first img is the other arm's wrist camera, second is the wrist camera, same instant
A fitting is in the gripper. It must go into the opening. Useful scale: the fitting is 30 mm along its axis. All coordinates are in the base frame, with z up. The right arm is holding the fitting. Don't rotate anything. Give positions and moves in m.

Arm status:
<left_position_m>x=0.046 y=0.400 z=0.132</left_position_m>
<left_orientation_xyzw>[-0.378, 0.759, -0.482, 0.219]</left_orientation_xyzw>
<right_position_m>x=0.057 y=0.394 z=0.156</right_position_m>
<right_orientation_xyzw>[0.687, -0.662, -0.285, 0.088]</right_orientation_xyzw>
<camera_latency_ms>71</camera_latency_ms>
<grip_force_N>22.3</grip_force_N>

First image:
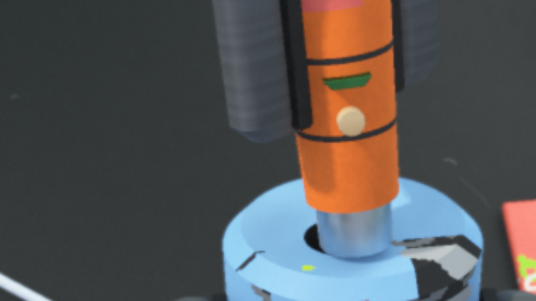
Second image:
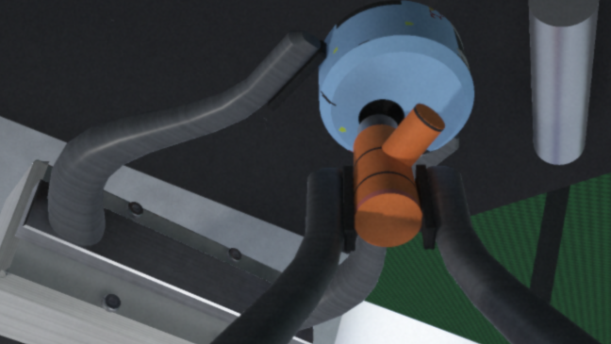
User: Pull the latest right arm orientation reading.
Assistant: [0.687, -0.662, -0.285, 0.088]
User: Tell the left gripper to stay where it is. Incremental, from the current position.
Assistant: x=0.000 y=0.000 z=0.000
